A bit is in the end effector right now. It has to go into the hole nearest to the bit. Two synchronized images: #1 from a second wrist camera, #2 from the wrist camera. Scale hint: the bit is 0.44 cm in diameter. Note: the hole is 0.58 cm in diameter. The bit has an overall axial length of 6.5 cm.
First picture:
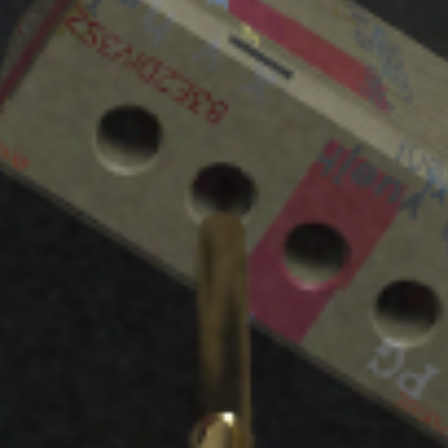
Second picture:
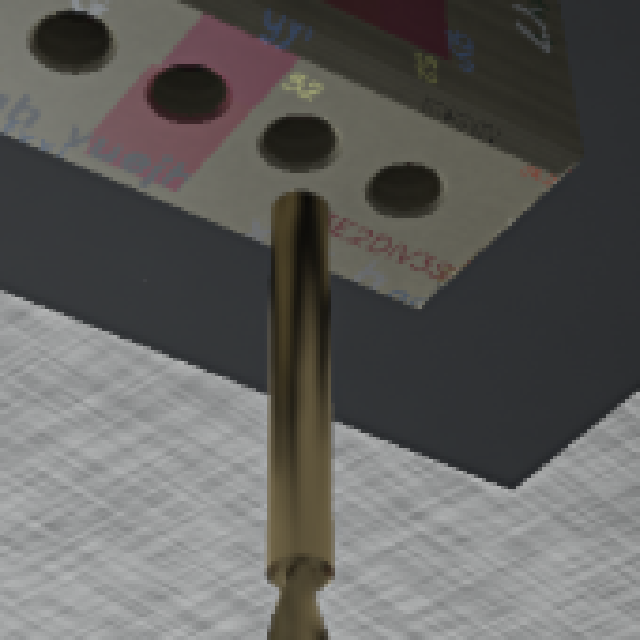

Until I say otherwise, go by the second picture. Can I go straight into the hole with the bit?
Yes. It's lined up and straight, so guide it straight in.
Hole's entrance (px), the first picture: (221, 197)
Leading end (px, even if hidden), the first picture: (221, 233)
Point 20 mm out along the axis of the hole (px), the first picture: (221, 319)
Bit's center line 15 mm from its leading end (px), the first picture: (221, 329)
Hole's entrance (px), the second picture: (300, 143)
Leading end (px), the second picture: (300, 205)
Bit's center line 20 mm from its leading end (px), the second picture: (300, 444)
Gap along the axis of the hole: 6.2 mm
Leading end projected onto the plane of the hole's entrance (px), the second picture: (300, 142)
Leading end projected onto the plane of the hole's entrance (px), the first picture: (221, 199)
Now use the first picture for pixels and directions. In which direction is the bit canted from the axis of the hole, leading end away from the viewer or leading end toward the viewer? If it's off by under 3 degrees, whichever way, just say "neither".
neither
